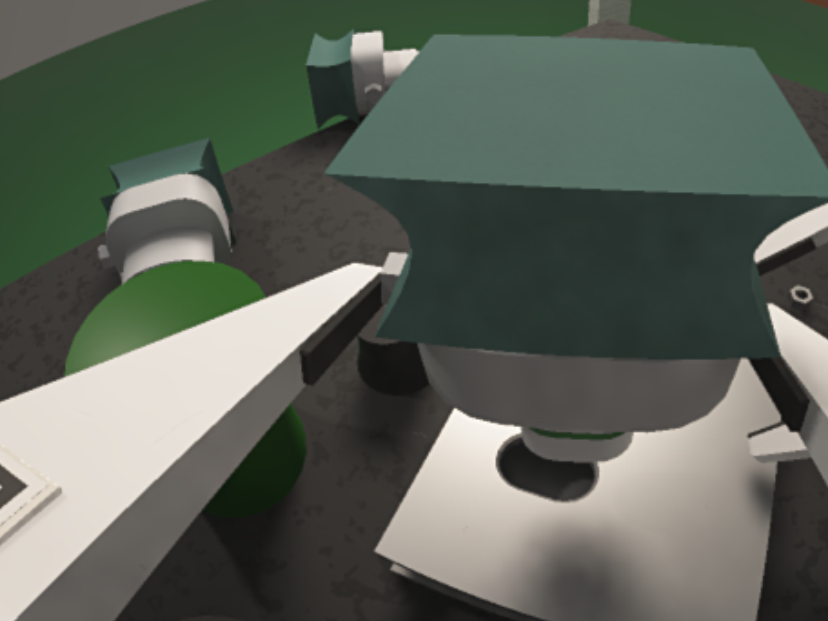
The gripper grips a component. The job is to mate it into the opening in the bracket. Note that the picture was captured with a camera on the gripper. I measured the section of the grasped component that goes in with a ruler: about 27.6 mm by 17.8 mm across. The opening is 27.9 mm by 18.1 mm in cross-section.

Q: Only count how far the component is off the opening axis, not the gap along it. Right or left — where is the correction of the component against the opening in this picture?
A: Left
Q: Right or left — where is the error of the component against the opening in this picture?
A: Right
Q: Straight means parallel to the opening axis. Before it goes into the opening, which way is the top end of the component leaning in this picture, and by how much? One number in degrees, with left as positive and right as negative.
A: 2°
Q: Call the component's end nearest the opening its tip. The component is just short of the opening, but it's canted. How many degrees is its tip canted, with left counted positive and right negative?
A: -2°
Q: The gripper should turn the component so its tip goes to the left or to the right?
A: So the tip goes to the left.
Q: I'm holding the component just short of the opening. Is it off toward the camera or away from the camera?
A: It's off toward the camera.
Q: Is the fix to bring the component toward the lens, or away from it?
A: Away from the lens, 1.3 mm.
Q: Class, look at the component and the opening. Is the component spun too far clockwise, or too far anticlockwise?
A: anticlockwise
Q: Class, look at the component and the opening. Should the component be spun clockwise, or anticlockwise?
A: clockwise
